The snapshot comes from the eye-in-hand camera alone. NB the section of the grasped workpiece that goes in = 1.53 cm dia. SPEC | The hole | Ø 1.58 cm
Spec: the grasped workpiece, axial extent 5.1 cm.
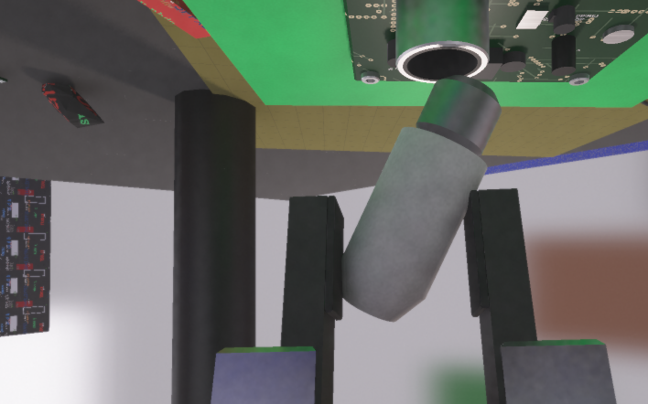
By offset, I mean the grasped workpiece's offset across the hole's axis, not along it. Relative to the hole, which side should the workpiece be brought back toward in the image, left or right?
Left
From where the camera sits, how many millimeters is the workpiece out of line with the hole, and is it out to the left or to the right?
6.5 mm, to the right
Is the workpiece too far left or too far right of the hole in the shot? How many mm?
Right, 6.5 mm
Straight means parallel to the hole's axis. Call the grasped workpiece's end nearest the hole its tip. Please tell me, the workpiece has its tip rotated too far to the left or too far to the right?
Too far to the right.
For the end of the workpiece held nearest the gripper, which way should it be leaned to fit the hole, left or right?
right
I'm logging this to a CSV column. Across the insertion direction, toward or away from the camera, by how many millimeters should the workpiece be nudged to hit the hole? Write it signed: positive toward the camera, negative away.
-4.8
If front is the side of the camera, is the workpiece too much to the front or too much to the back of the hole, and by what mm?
Too much to the front, 4.8 mm.
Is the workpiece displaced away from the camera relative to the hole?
No
